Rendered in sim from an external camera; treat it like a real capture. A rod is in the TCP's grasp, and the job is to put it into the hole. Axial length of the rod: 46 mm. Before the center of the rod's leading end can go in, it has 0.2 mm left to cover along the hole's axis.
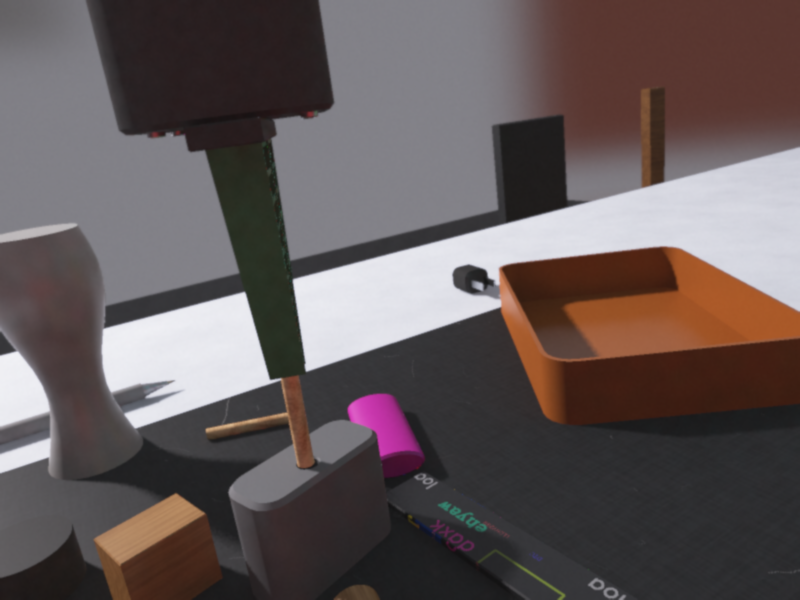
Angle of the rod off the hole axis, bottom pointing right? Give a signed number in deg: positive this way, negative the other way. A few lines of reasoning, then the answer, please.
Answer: Bottom at (306, 463)
30 mm back along its center line: (291, 389)
If it were straight, that would be at (291, 389)
The difference has a component of 0.4 px right
At about 2.9 px/mm, that's 0.4 / 2.9 = 0.1 mm
Its upper end leans asin(0.1 / 30) = 0° that way
Final answer: 0
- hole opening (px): (308, 462)
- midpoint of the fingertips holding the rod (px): (288, 370)
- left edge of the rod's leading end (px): (297, 465)
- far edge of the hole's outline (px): (307, 457)
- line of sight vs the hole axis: 60°
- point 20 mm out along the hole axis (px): (298, 414)
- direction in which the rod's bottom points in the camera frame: [0.12, 0.95, 0.30]
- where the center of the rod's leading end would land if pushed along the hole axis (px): (306, 463)
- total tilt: 0°
